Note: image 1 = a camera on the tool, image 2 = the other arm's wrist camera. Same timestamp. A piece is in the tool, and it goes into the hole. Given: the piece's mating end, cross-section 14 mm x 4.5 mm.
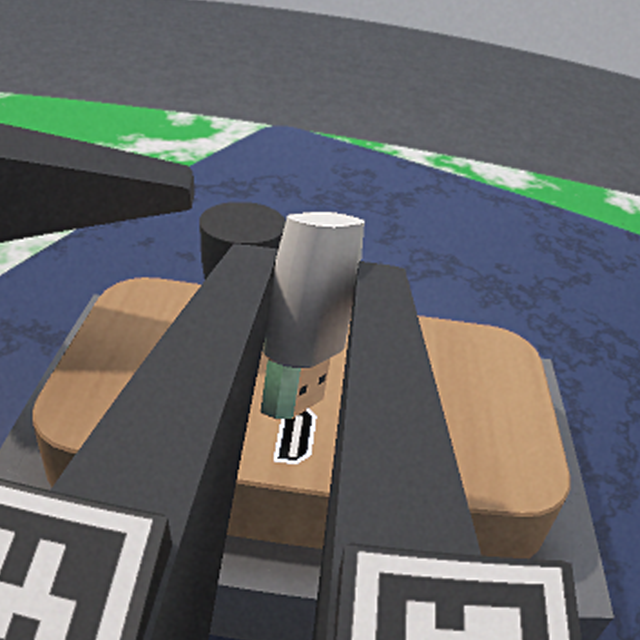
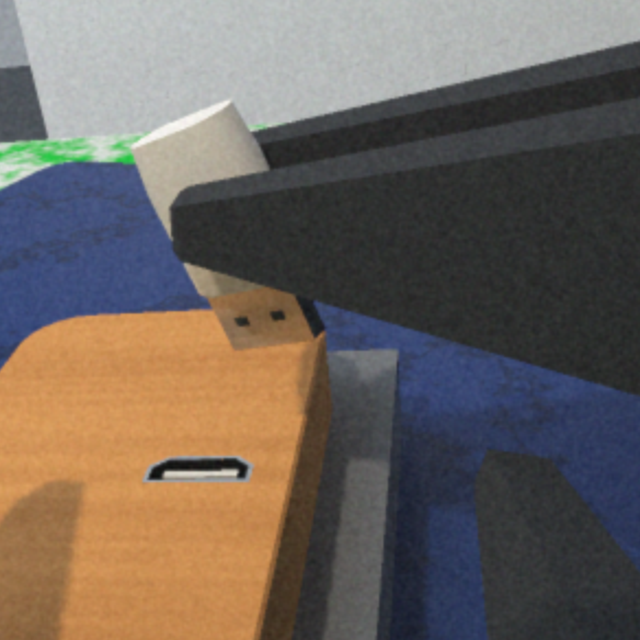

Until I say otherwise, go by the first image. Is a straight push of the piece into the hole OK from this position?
No. Swing the piece's top 3 degrees left and 18 degrees toward the camera, pivoting on its leading end. Roll it 25 degrees counterclockwise, as seen from its top. Shift the piece 0.6 mm right and 14.8 mm away from the camera. Then push it straight in.
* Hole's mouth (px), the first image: [296, 433]
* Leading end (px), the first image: [296, 405]
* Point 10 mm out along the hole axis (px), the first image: [300, 394]
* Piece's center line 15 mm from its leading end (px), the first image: [310, 314]
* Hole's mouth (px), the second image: [199, 469]
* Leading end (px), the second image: [282, 337]
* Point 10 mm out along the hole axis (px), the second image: [188, 411]
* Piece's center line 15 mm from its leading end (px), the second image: [232, 235]
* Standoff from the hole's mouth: 21.0 mm
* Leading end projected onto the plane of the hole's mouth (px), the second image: [298, 467]
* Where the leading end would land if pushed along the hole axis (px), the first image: [287, 491]
